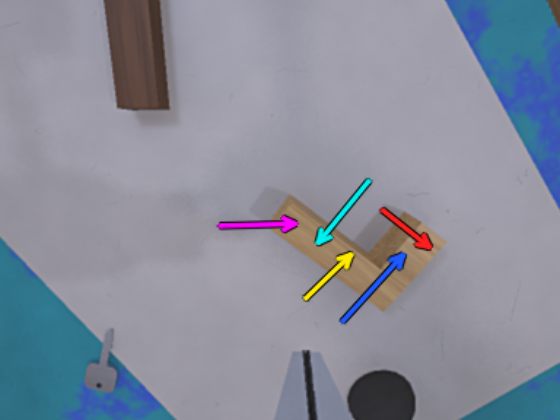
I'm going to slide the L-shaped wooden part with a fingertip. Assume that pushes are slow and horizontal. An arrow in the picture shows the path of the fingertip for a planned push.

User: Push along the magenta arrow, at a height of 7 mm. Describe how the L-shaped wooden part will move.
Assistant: It slides, and turns clockwise by about 10° (seen from above).
